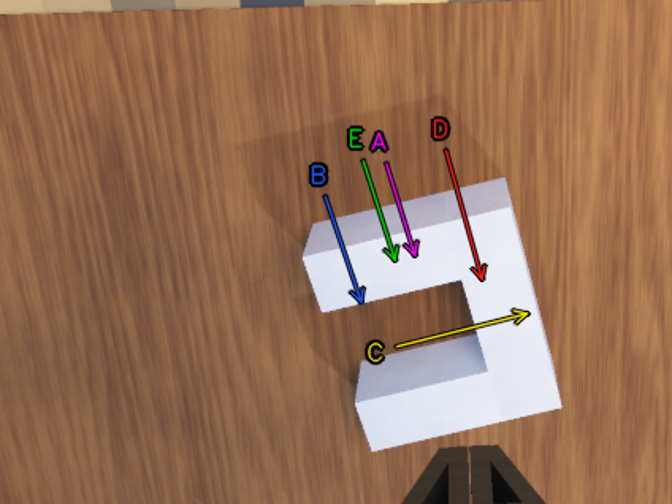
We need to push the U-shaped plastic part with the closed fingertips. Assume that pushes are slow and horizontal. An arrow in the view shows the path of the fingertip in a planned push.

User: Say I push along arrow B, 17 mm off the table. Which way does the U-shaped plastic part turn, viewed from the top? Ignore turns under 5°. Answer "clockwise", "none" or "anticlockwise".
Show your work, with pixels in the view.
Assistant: The push goes from [325, 196] to [361, 302].
In the view, it goes mostly down.
The center of mass is at [451, 312].
The push's line passes left of the center of mass.
Pushing down, left of the center of mass, turns it counterclockwise.
Answer: anticlockwise
